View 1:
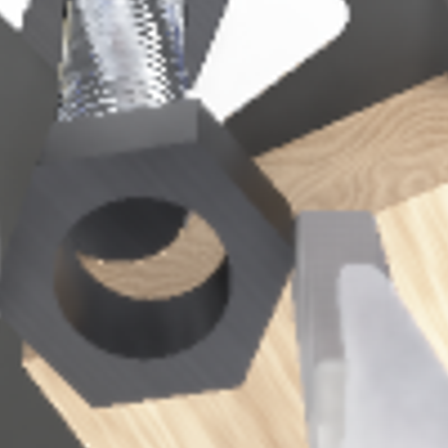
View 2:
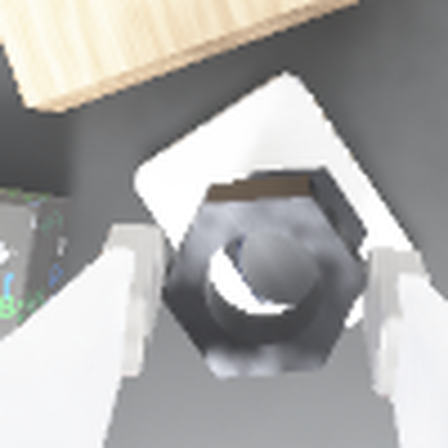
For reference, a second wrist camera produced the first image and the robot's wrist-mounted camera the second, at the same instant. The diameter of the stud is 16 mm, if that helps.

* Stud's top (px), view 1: (120, 207)
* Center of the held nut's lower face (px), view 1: (150, 225)
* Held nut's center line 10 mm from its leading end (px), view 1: (144, 265)
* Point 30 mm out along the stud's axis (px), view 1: (115, 394)
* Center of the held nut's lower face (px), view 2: (265, 260)
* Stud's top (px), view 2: (286, 258)
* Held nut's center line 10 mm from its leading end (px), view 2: (264, 280)
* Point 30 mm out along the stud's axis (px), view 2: (280, 278)
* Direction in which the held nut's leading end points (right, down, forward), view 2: [-0.06, -0.20, 0.98]
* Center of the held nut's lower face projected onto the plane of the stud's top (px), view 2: (266, 258)
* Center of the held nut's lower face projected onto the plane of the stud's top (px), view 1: (149, 204)
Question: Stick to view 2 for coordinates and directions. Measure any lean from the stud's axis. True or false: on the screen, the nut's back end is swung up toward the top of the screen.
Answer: False
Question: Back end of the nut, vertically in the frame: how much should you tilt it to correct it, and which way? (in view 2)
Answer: 12°, up
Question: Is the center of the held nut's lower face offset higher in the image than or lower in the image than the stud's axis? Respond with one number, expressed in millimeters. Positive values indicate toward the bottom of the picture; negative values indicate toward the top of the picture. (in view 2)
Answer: 0
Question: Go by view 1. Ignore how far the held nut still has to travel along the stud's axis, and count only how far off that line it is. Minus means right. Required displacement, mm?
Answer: 3 mm
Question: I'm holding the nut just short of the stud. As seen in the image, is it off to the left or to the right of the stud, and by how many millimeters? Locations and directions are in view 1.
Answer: To the right, 3 mm
